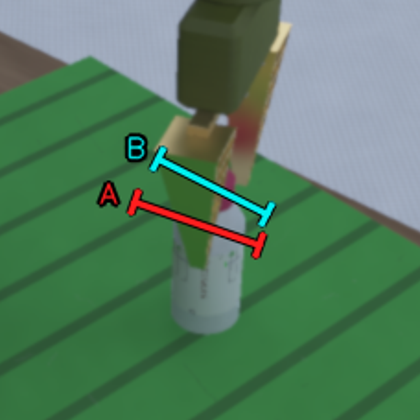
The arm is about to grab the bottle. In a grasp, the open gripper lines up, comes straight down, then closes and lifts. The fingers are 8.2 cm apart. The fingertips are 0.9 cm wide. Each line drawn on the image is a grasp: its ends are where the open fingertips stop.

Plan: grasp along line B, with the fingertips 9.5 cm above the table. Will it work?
Yes
